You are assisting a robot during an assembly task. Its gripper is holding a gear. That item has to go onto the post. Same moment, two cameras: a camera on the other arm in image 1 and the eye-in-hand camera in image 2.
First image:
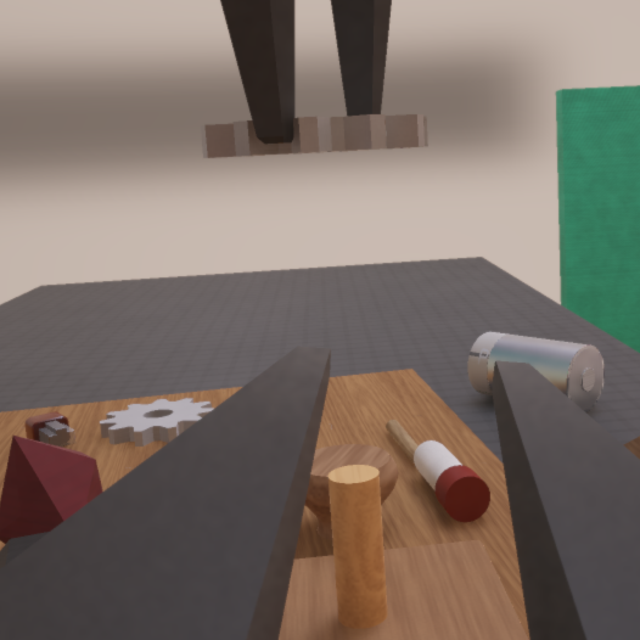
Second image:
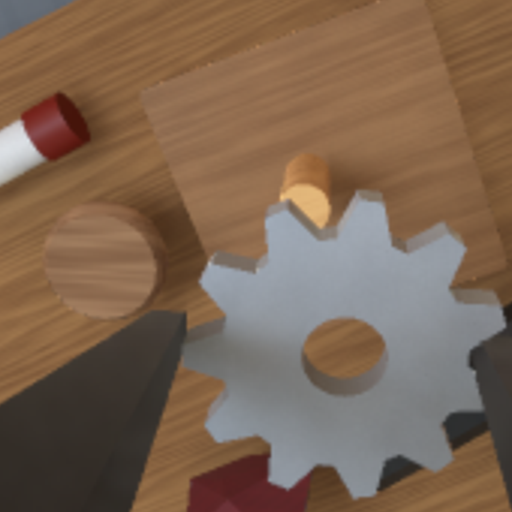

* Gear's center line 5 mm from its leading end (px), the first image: (315, 131)
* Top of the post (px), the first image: (353, 473)
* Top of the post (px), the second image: (303, 209)
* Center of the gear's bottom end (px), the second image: (344, 340)
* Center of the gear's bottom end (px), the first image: (316, 152)
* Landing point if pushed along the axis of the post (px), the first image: (340, 487)
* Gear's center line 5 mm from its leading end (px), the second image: (344, 351)
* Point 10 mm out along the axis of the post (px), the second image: (302, 220)
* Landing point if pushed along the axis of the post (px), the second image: (339, 213)
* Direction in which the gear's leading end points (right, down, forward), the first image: [0.05, 0.98, 0.17]

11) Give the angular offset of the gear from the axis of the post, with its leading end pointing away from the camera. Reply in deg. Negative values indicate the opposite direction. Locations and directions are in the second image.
0.0

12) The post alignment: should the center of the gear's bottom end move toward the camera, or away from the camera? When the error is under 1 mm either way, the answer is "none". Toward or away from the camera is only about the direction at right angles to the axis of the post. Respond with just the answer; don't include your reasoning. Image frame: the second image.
none
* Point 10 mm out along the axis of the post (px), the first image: (351, 438)
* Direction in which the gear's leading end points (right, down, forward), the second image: [0.00, -0.32, 0.95]

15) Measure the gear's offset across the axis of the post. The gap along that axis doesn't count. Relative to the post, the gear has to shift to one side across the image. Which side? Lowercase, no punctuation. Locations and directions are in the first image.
right

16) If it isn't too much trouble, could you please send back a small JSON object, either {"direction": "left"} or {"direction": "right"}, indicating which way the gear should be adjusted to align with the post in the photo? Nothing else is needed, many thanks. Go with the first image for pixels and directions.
{"direction": "right"}
